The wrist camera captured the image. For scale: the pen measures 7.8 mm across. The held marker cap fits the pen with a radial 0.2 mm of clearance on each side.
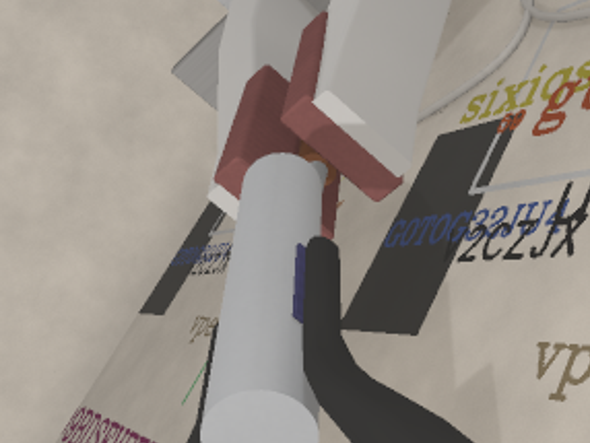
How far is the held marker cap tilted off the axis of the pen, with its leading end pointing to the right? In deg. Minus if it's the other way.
-4
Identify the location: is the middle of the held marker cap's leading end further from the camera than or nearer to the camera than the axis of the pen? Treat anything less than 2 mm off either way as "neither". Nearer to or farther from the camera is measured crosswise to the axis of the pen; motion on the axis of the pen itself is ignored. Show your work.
Leading end at [282, 186], pen at [310, 208]
Gap along the axis ≈ 3.5 mm
Pushed straight on, it lands at [284, 174]
Its miss has a component of 29.3 px nearer to the camera
Scale that way ≈ 5.24 px/mm
Offset = 29.3 / 5.24 = 5.6 mm
So: nearer
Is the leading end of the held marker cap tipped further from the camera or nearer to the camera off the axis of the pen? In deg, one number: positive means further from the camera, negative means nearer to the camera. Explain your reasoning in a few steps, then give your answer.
If it were straight, the held marker cap would be seen about 35° from end-on
It's seen about 30° from end-on
Its tail end leans 35 - 30 = 5° nearer to the camera, so its leading end points further from the camera
So: 5
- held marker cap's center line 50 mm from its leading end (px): [259, 436]
